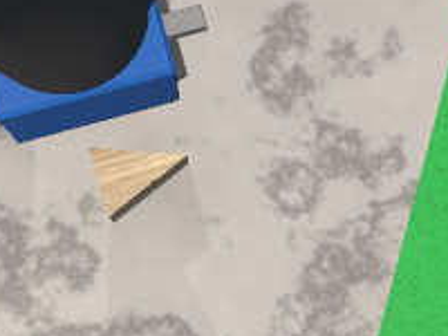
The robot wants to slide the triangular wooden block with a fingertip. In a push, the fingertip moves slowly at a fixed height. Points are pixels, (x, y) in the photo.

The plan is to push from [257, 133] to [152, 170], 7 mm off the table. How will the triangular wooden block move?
It slides along with almost no turn.
